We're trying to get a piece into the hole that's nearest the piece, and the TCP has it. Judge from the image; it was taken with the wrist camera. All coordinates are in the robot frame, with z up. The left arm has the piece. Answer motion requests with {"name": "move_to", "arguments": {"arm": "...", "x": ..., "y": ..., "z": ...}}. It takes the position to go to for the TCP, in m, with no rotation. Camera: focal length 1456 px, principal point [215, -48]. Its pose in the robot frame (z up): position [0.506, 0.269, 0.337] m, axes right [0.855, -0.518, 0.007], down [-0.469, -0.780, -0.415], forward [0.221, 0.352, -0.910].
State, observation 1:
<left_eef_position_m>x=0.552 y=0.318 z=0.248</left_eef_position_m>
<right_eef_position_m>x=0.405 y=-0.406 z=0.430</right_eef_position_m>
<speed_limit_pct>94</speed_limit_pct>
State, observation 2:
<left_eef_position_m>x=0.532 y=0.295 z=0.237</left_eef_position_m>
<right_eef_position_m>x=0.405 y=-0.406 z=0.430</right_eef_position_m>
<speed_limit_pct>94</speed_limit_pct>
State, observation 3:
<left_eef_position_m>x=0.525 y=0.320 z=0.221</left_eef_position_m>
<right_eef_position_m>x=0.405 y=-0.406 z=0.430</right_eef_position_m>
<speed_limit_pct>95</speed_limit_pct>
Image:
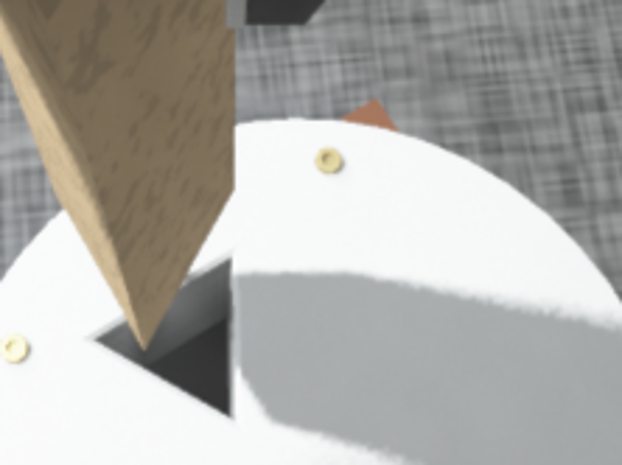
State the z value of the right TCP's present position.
0.430

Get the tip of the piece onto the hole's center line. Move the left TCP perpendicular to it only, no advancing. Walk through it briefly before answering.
Now at x=0.525 y=0.320 z=0.221
Move by x=0.001 y=-0.010 z=0.000
x: 0.525 + 0.001 = 0.526
y: 0.320 - 0.010 = 0.310
z: 0.221 + 0.000 = 0.221
Answer: {"name": "move_to", "arguments": {"arm": "left", "x": 0.526, "y": 0.310, "z": 0.221}}

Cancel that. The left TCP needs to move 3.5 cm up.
{"name": "move_to", "arguments": {"arm": "left", "x": 0.525, "y": 0.320, "z": 0.256}}

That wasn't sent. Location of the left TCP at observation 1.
x=0.552 y=0.318 z=0.248
